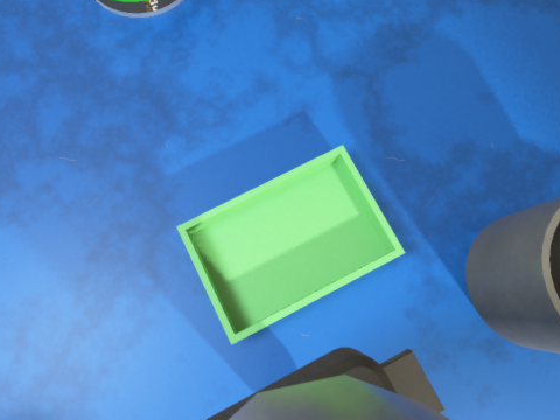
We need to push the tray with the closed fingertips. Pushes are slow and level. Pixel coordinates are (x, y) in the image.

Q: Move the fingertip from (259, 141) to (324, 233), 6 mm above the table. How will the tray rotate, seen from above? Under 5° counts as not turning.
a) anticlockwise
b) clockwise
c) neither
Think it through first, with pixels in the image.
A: In the image, it goes mostly down.
The center of mass is at (288, 242).
The push's line passes right of the center of mass.
Pushing down, right of the center of mass, turns it clockwise.
Answer: b
